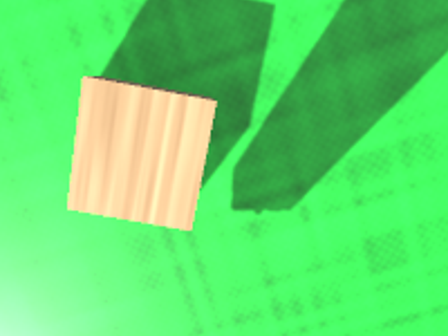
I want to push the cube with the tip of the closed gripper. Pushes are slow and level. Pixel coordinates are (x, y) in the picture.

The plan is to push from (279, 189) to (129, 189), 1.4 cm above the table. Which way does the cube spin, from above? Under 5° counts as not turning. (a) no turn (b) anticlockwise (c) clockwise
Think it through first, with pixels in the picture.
In the picture, it goes mostly left.
The center of mass is at (143, 149).
The push's line passes below the center of mass.
Pushing left, below the center of mass, turns it clockwise.
Answer: c
